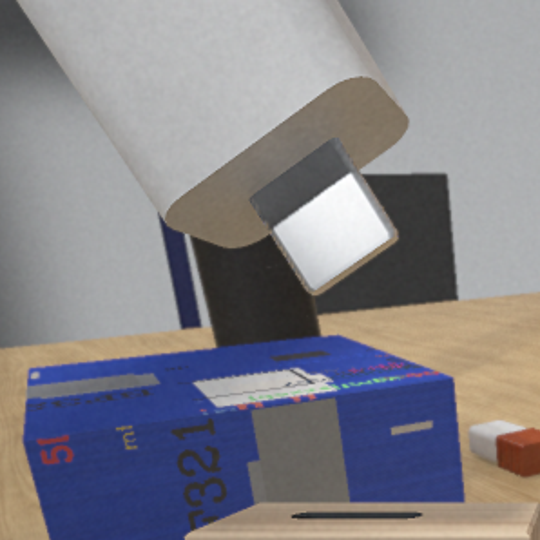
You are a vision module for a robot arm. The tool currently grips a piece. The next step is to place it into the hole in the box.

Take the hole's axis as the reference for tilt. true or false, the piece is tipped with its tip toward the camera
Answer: true

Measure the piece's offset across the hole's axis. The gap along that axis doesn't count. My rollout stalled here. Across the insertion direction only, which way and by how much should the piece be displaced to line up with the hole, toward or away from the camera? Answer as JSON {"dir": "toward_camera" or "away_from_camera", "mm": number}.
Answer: {"dir": "toward_camera", "mm": 2.6}

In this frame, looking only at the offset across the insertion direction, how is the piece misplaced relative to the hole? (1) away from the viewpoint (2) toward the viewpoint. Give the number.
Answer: 1

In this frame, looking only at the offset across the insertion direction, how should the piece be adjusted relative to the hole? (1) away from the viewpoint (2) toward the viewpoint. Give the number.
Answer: 2

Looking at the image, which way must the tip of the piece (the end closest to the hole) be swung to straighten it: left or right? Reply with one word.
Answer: left

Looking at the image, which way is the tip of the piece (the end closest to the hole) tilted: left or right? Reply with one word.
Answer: right

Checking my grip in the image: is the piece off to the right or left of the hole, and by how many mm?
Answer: Right, 0.8 mm

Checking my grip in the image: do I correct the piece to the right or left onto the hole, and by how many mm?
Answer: Left, 0.8 mm
